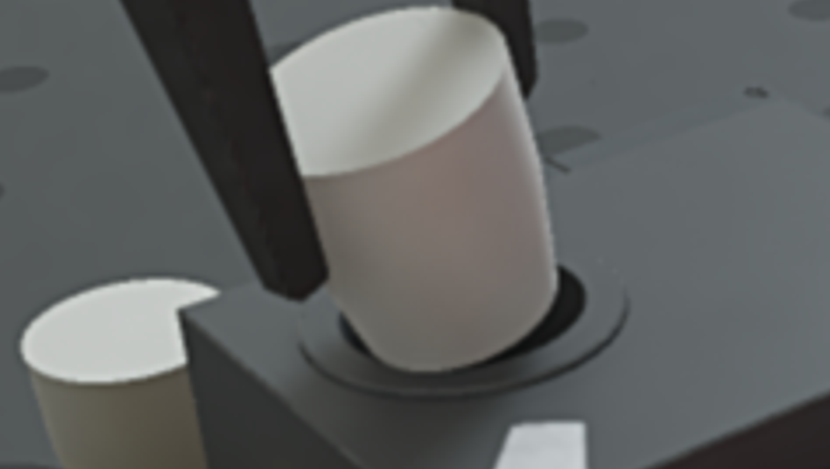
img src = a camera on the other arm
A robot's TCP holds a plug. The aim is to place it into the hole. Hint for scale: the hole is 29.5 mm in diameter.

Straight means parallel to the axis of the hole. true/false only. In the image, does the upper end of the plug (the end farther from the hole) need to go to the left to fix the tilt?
false
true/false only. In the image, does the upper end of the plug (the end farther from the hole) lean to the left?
true
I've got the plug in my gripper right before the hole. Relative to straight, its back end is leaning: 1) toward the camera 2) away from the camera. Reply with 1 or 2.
1
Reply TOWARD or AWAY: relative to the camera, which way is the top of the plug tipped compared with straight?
TOWARD
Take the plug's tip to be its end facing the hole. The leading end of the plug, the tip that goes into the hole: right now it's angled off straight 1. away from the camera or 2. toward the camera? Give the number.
1
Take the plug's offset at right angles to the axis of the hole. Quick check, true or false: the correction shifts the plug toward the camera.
False
